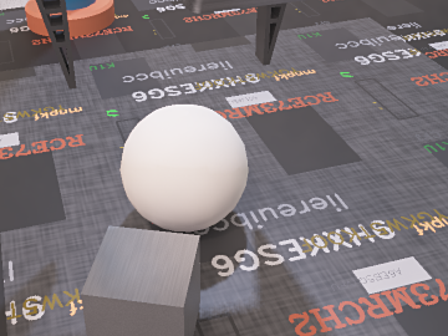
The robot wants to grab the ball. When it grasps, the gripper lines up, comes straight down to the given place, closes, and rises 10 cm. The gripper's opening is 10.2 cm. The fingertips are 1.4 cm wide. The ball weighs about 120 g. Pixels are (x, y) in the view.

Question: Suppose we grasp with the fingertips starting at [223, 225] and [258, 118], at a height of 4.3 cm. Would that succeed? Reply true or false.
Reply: false
